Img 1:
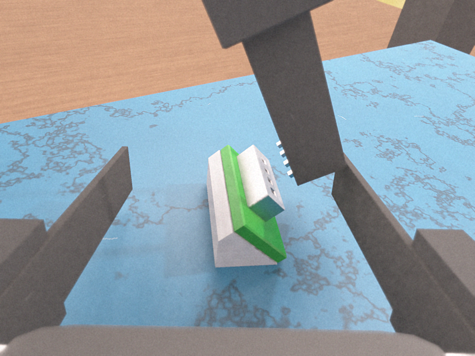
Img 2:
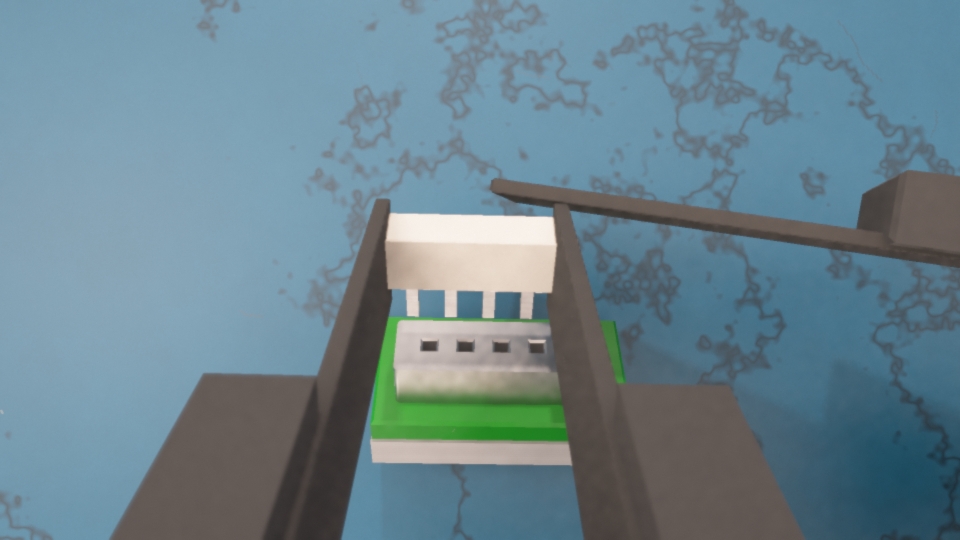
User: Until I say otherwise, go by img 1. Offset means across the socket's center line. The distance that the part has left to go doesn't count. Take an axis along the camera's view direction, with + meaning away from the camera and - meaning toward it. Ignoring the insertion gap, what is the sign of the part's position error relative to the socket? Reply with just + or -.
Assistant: +
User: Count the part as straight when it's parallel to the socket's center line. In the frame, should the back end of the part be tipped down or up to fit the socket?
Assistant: up
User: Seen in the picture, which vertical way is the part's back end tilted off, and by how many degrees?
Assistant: Down, 1.7°
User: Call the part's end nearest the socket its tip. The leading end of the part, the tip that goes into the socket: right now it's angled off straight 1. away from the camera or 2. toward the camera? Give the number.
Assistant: 2
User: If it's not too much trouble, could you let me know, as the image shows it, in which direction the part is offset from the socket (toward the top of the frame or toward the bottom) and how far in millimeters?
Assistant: Toward the top of the frame, 2.3 mm
